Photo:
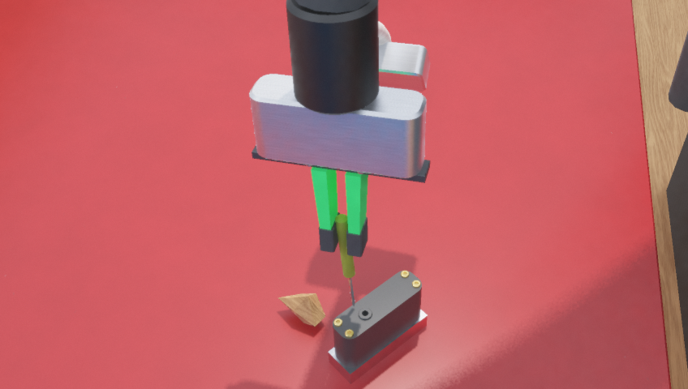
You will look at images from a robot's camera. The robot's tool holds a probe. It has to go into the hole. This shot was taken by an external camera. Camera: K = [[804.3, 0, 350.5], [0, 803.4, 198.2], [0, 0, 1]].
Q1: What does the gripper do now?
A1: Tilt the probe's top 3 degrees to the right and 3 degrees toward the viewer, pivoting on its lower end. Shift the probe 0.8 cm to the right and 0.7 cm toward the viewer. Then slide it straight in.
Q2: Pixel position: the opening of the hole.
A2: [365, 313]
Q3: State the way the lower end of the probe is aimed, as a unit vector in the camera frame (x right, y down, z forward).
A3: [0.09, 0.72, 0.69]
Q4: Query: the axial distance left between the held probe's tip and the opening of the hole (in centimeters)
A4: 0.0
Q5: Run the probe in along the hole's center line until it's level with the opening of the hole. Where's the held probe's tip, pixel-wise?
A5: [353, 306]
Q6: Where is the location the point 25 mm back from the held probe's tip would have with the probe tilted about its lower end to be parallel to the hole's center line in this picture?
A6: [352, 286]
